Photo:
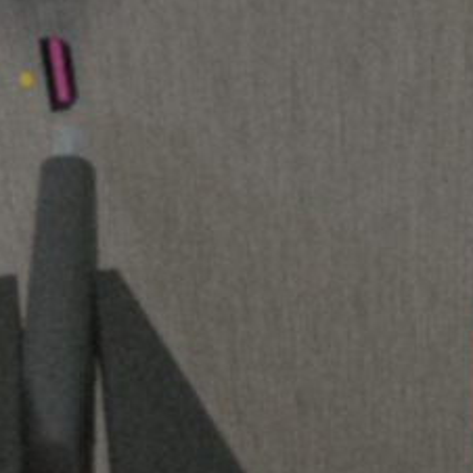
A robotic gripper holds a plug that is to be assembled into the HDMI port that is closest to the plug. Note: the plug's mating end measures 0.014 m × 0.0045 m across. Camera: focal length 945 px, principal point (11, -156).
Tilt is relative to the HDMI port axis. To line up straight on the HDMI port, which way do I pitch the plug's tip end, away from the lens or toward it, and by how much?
Away from the lens, 3°
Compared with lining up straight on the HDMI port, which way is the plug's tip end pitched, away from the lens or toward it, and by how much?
Toward the lens, 3°
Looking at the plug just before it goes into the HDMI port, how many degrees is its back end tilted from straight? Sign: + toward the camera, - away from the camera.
-3°
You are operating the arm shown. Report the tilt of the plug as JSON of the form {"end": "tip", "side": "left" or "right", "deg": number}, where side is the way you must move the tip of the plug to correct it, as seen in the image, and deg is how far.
{"end": "tip", "side": "left", "deg": 6}
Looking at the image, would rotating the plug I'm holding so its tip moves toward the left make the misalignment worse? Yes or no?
No
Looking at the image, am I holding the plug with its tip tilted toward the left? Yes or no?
No
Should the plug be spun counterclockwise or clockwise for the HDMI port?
Counterclockwise
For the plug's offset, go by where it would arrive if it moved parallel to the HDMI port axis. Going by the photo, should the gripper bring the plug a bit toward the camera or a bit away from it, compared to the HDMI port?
A bit toward the camera, 5.6 mm.
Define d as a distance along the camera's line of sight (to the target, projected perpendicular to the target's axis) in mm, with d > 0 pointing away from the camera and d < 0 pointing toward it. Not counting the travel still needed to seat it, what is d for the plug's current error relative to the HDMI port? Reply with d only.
5.6
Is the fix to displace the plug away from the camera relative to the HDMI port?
No
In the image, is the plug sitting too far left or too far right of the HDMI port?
Right
